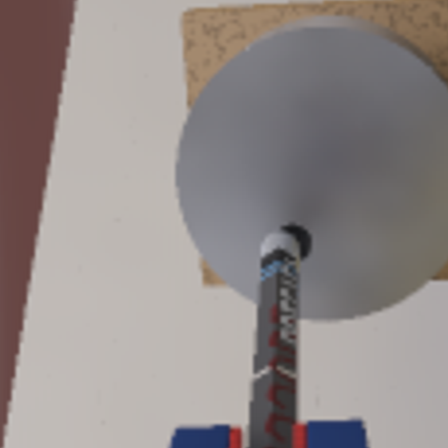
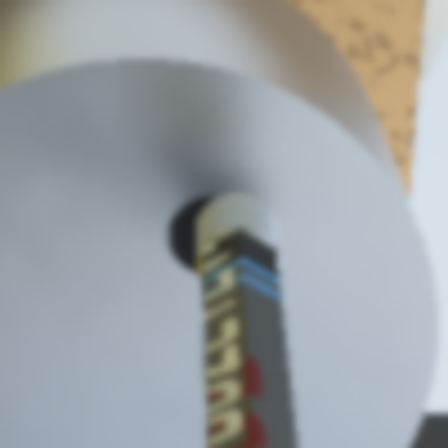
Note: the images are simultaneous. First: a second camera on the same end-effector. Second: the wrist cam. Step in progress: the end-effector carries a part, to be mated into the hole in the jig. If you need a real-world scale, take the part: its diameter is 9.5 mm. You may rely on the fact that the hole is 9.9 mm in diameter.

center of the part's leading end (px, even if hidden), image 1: (280, 248)
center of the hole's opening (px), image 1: (292, 243)
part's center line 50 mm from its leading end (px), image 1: (277, 332)
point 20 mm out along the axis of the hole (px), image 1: (286, 267)
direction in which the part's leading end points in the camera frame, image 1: [0.02, -0.39, 0.92]
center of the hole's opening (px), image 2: (209, 235)
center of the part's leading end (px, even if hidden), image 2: (236, 229)
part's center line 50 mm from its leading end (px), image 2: (249, 416)
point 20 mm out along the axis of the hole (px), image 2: (223, 314)
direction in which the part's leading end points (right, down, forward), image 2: [0.00, -0.56, 0.83]
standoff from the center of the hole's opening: 0.5 mm
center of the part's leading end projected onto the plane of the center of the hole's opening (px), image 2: (236, 227)
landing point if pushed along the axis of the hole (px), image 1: (280, 247)
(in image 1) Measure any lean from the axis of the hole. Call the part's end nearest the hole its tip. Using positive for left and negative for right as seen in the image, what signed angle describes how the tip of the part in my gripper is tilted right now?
5.0°
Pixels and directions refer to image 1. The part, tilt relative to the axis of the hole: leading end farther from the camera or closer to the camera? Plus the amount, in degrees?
closer, 2.8°
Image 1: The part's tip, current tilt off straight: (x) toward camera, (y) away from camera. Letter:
x
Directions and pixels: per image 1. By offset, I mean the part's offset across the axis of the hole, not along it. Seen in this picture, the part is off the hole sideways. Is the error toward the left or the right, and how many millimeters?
Toward the left, 2.7 mm
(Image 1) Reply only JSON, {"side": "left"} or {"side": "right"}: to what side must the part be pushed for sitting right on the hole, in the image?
{"side": "right"}
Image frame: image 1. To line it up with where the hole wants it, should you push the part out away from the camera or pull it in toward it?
Pull in
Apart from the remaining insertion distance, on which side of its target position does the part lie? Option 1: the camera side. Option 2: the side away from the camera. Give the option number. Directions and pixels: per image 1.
2
